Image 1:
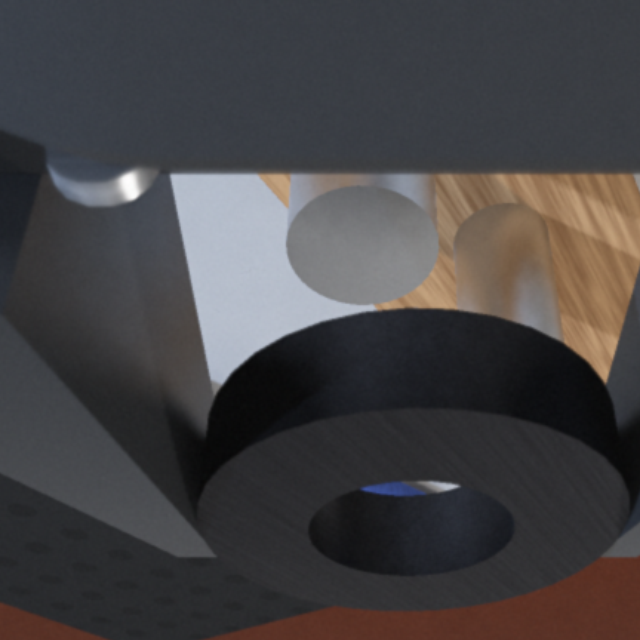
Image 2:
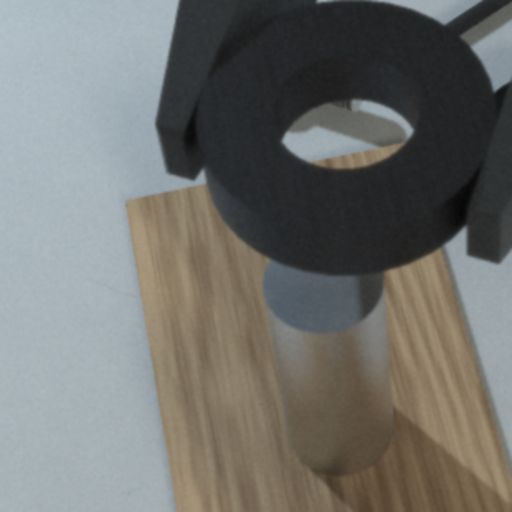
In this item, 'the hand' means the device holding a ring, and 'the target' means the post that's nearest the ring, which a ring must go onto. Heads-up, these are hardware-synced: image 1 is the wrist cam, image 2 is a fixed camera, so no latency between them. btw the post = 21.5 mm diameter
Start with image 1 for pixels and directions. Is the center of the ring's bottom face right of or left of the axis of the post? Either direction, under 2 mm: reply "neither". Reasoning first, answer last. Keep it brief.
Leading end at [408, 447], post at [362, 250]
Gap along the axis ≈ 35.1 mm
Pushed straight on, it lands at [403, 232]
Its miss has a component of 40.9 px right
Scale that way ≈ 7.19 px/mm
Offset = 40.9 / 7.19 = 5.7 mm
So: right
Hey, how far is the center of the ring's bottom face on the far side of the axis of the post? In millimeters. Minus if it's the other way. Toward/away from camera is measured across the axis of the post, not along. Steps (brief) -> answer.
Image 1: leading end at [408, 447], post at [362, 250]
Image 2: leading end at [349, 154], post at [323, 281]
Let g be the gap along the axis, d the offset away from image 1's camera, and s the offset to the right in image 1
s ≈ 5.7 mm
In image 1 it looks 21.5 mm out along the axis: 0.68 g + 0.73 d - 0.03 s = 21.5
In image 2 it looks 19.4 mm out along the axis: 0.55 g - 0.76 d - 0.36 s = 19.4
Solving: g = 35.0 mm, d = -2.9 mm
So: -2.9
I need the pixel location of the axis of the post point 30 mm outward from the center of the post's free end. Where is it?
[361, 426]
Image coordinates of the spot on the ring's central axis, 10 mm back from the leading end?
[410, 522]
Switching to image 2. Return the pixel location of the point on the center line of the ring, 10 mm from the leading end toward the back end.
[346, 115]
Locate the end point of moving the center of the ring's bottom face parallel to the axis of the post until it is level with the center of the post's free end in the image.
[359, 275]
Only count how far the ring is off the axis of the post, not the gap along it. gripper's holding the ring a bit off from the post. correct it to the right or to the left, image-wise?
to the left
